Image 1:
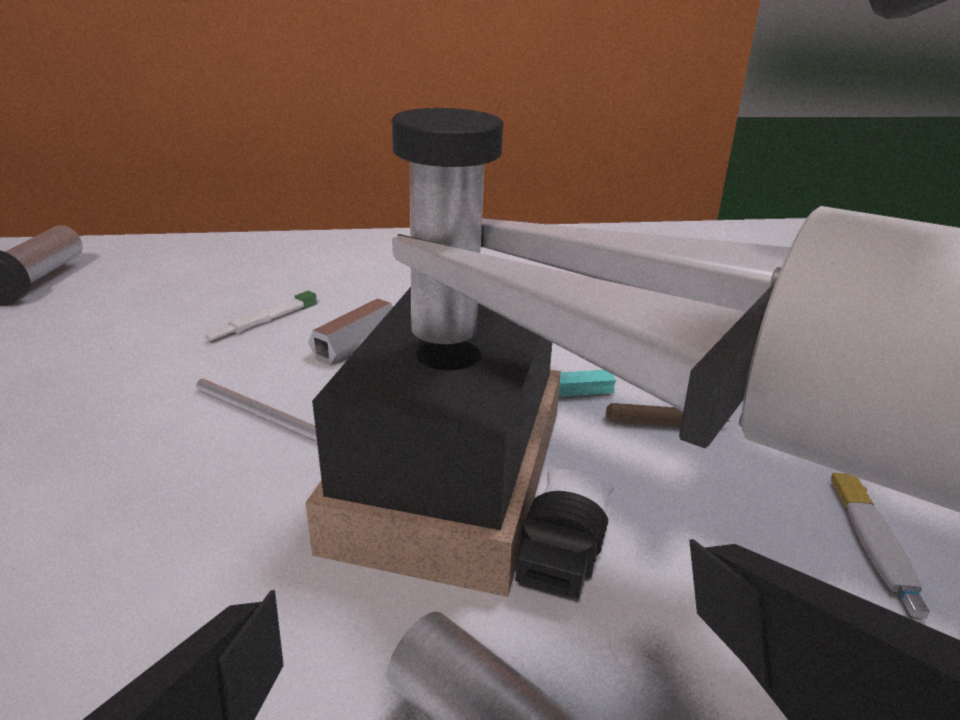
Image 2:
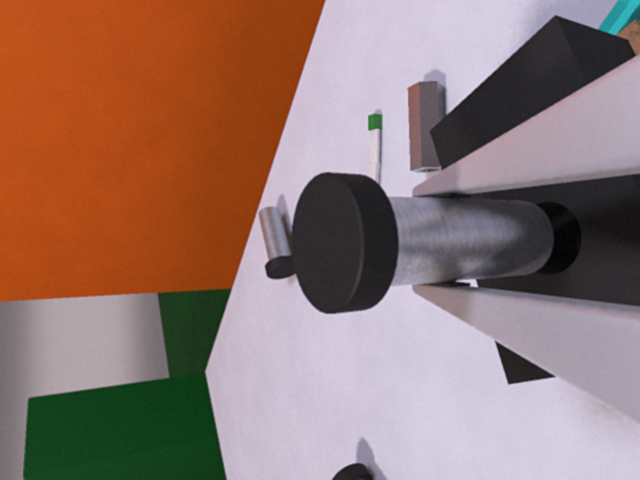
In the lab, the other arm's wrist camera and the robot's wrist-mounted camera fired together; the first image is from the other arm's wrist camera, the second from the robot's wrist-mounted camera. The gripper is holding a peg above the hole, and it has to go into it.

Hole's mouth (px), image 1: (448, 354)
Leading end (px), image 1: (444, 327)
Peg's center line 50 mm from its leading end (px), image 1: (446, 183)
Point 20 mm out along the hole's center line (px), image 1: (449, 301)
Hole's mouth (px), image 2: (546, 238)
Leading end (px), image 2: (518, 237)
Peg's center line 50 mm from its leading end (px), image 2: (387, 241)
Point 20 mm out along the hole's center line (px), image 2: (500, 238)
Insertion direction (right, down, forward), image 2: [0.89, -0.01, 0.46]
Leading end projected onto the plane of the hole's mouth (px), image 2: (539, 237)
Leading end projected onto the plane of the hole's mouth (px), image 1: (444, 352)
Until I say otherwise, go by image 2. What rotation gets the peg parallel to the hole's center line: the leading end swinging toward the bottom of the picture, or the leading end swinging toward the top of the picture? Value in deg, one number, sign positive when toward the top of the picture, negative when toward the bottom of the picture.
-1
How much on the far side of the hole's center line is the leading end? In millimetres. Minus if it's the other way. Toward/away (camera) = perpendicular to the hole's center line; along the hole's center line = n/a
2.2
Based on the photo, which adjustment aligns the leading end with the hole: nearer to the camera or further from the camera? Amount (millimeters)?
Nearer, 2.2 mm
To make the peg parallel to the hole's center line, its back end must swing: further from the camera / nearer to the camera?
Further
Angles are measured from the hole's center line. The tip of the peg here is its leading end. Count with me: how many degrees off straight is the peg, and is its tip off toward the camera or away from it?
2 degrees, away from the camera.
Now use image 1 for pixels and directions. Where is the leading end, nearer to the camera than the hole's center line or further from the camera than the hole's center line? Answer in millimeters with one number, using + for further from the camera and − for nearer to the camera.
1.5
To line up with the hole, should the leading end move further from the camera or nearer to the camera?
Nearer
